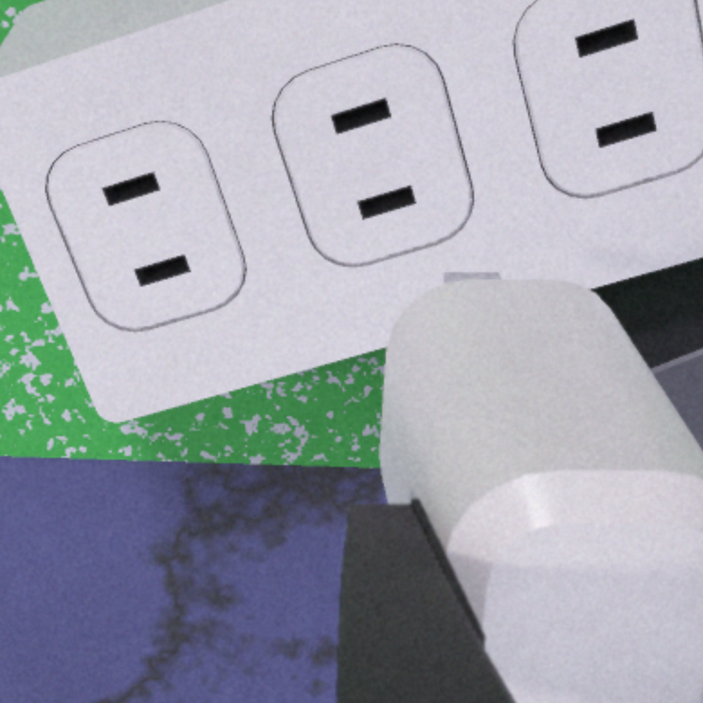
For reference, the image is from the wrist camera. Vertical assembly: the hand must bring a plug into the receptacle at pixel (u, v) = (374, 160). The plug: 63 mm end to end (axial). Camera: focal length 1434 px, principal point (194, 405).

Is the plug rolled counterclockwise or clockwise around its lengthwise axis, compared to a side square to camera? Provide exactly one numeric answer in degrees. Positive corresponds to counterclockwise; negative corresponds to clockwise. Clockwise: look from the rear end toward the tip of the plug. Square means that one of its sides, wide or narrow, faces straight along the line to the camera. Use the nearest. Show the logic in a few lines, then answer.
Across its tip, its midline runs from (438, 326) to (491, 326)
Square to the camera, that would run from (440, 336) to (490, 316)
So it's rolled about 25° clockwise
Answer: -25
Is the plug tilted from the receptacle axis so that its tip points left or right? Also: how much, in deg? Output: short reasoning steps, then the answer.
Tip at (465, 326)
50 mm back along its center line: (560, 557)
If it were straight, that would be at (533, 568)
The difference has a component of 28.5 px right
At about 11.57 px/mm, that's 28.5 / 11.57 = 2.5 mm
Its rear end leans asin(2.5 / 50) = 3° that way, so its tip points left
Answer: left, 3 degrees
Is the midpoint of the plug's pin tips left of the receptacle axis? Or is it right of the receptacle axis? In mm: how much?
right, 6.1 mm
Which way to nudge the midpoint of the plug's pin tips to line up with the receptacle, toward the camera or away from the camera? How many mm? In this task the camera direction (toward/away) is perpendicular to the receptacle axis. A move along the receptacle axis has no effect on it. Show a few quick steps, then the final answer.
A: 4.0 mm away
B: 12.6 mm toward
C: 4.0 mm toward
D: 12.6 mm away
Tip at (465, 326), receptacle at (374, 160)
Gap along the axis ≈ 30.1 mm
Pushed straight in, it lands at (438, 232)
Its miss has a component of 87.0 px away from the camera
Scale that way ≈ 6.91 px/mm
Offset = 87.0 / 6.91 = 12.6 mm
Answer: B
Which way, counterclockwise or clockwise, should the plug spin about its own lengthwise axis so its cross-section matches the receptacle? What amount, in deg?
counterclockwise, 19 degrees
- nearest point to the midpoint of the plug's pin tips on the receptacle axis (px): (390, 244)
